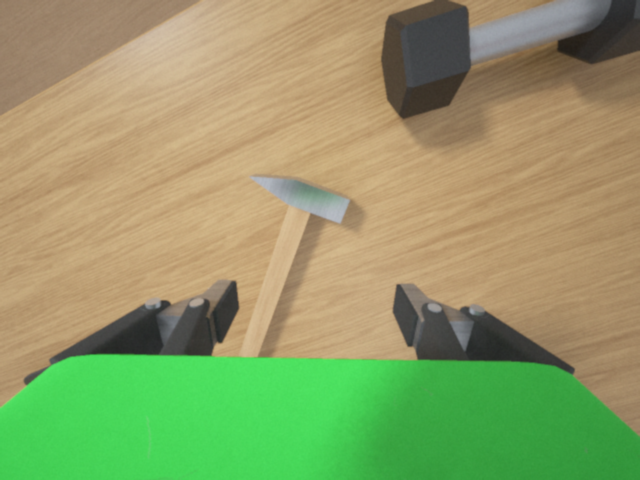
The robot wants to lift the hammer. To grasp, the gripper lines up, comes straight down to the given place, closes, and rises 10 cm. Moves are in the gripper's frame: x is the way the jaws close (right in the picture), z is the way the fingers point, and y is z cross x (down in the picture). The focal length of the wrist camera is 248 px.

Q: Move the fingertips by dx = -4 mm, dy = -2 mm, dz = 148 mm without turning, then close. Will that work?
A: Yes.

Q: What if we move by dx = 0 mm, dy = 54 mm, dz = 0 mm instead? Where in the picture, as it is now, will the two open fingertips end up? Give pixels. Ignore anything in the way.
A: (248, 383) and (380, 385)

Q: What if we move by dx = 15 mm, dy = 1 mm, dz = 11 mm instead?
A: (276, 283) and (417, 286)

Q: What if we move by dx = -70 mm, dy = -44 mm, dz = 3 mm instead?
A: (50, 189) and (228, 194)

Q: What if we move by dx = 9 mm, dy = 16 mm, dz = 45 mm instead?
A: (276, 275) and (385, 278)

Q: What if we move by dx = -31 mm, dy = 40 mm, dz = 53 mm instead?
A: (221, 300) and (320, 302)

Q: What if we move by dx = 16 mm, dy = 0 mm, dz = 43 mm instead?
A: (286, 254) and (399, 257)

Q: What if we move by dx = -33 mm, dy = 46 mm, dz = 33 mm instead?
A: (208, 326) and (317, 328)

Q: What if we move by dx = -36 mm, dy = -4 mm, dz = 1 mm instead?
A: (155, 283) and (312, 287)
